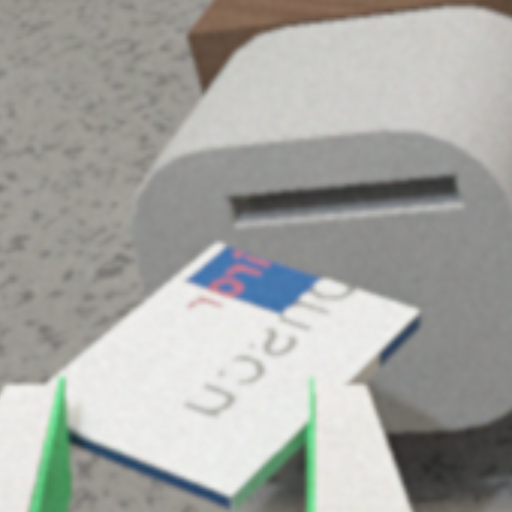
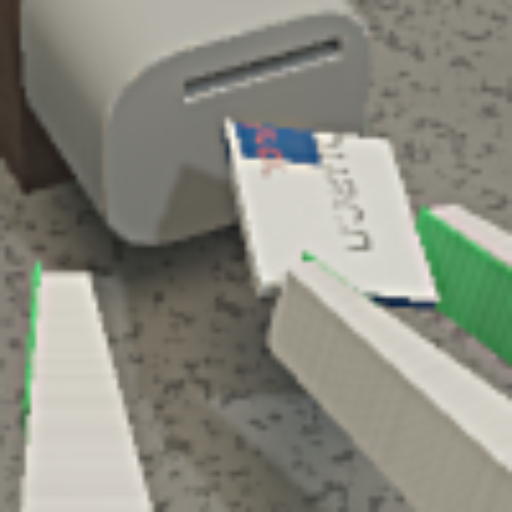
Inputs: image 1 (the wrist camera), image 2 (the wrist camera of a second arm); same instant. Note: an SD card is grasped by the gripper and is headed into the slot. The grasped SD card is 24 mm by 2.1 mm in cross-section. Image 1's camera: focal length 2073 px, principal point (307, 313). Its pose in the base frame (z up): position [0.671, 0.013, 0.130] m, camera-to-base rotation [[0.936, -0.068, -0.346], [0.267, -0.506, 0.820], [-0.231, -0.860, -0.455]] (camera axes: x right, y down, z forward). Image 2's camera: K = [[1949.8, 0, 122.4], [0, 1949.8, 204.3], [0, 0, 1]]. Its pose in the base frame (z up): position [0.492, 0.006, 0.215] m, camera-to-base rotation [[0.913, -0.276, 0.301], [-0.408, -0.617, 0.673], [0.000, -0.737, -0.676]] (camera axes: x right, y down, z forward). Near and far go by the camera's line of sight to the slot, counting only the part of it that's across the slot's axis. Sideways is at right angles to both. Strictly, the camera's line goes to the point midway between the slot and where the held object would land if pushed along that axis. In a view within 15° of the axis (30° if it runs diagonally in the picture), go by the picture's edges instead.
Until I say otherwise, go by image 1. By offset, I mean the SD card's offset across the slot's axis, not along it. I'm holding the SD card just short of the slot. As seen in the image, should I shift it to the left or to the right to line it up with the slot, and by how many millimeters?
To the left, 1.7 mm
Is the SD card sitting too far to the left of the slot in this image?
No
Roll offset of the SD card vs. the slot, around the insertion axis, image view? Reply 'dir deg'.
cw 13.4
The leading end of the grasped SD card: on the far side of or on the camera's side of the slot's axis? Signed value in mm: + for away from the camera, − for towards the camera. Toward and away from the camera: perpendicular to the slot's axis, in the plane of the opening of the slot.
2.1
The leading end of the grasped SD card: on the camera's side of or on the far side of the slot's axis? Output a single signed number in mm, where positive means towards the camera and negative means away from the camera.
-2.1
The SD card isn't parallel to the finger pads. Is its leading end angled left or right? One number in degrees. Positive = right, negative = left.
33.1
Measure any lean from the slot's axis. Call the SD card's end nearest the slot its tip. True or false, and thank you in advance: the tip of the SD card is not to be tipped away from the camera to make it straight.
False
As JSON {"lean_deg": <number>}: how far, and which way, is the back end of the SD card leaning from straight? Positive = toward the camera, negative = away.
{"lean_deg": -11.3}
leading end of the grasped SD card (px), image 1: (316, 283)
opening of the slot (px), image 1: (342, 201)
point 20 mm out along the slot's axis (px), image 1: (289, 297)
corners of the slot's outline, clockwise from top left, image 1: (227, 198), (454, 177), (460, 204), (235, 224)
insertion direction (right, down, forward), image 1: [0.27, -0.51, 0.82]
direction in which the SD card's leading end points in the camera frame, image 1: [0.55, -0.50, 0.67]
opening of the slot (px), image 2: (264, 69)
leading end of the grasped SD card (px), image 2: (305, 135)
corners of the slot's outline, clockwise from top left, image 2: (186, 83), (342, 38), (340, 55), (185, 100)
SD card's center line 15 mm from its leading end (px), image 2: (324, 207)
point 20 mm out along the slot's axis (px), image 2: (331, 152)
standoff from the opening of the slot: 12.6 mm
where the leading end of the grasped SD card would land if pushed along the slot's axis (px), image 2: (264, 83)
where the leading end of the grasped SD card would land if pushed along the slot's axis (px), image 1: (348, 224)
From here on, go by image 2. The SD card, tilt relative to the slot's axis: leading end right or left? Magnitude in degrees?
15.4° right
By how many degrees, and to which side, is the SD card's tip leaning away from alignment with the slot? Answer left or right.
15.4 degrees, right
